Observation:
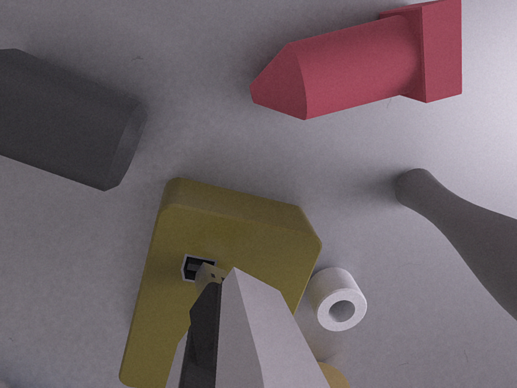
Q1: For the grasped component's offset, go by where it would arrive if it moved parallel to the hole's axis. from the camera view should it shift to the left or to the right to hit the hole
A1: to the left
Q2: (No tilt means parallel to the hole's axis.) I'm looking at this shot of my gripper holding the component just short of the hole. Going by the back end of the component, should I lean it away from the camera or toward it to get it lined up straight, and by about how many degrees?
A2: Toward the camera, 2°
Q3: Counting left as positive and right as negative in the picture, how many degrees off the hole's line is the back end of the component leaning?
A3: -8°
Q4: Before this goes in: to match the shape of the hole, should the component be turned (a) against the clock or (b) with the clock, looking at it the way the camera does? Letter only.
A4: a
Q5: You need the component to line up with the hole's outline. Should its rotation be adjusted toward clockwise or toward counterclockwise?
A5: It should be adjusted toward counterclockwise.
